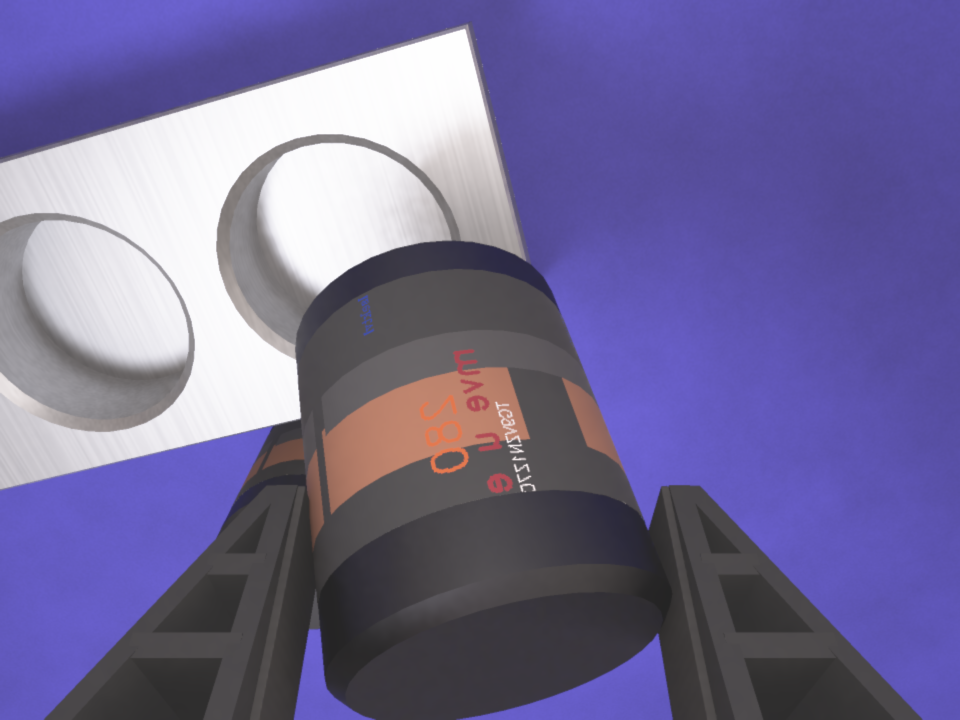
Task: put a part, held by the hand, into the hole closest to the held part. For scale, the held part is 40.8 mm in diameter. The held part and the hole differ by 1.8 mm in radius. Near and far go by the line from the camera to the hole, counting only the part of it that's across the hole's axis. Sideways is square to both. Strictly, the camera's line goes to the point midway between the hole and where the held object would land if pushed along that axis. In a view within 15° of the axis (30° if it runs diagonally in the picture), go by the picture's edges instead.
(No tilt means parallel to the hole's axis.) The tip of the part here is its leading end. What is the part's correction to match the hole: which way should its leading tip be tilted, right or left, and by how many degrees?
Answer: Right, 21 degrees

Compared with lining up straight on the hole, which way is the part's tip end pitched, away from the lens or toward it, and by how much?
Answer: Toward the lens, 19°

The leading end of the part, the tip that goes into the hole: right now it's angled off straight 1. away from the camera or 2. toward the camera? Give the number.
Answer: 2

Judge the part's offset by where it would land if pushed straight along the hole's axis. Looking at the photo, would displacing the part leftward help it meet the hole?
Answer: Yes

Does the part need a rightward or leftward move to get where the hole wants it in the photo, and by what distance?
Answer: Leftward, 18 mm
